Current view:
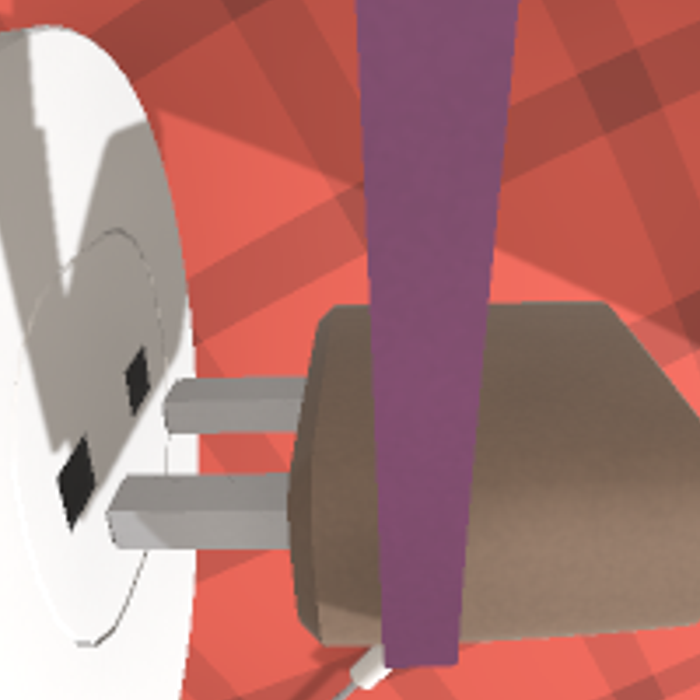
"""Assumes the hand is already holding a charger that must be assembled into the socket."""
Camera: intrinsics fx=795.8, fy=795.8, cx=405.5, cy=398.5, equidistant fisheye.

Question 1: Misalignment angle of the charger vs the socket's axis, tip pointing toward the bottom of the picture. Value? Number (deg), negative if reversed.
0
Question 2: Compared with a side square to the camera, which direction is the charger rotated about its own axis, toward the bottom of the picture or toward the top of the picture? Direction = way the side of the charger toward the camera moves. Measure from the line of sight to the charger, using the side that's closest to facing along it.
Down
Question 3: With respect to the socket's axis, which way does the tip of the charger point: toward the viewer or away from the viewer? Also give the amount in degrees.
0°
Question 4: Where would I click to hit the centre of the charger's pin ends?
x=145, y=452
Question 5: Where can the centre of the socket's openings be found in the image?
x=110, y=425
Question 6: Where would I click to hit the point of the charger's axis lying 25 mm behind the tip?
x=385, y=448
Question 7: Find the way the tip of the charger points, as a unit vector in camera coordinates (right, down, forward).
[-1.00, 0.02, -0.03]
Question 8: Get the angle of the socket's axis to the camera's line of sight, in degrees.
70°
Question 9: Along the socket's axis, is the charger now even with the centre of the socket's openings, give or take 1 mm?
No
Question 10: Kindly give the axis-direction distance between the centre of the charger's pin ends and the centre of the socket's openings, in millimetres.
3.3 mm
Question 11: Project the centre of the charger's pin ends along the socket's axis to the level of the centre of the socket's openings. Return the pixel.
x=116, y=452
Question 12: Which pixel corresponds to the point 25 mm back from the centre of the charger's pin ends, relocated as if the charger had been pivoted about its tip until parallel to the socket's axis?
x=385, y=449
